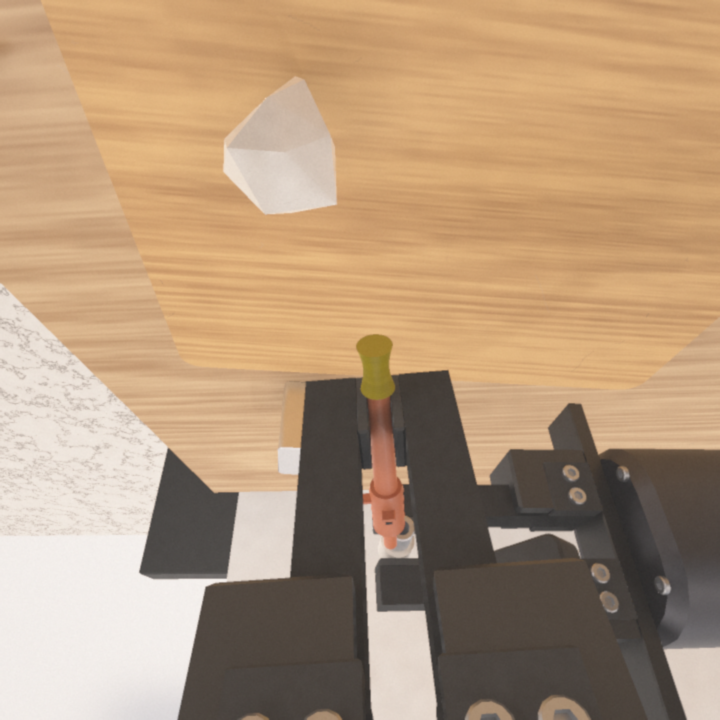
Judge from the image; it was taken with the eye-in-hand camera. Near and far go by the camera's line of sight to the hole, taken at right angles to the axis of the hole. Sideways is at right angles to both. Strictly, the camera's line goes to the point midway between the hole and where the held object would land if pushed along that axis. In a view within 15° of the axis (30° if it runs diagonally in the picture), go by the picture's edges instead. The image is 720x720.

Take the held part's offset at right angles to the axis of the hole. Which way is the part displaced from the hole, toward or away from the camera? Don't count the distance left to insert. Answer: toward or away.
toward

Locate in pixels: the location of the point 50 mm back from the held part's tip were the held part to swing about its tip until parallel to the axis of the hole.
(412, 476)

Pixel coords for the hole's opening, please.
(402, 527)

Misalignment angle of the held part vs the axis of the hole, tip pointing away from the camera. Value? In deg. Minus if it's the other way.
-11

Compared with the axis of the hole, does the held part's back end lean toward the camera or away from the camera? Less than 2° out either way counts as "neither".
away

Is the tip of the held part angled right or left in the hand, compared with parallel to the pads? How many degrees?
0°

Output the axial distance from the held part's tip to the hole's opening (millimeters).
0.7 mm

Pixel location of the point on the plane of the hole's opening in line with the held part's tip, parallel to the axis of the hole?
(390, 544)

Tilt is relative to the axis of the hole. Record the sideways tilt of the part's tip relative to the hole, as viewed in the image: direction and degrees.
Right, 12°

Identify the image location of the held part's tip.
(390, 543)

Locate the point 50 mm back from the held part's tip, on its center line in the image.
(381, 426)

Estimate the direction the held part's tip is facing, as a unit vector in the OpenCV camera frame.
[0.08, 0.76, 0.64]

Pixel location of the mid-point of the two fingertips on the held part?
(378, 394)

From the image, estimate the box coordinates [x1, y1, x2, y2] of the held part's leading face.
[383, 537, 397, 549]
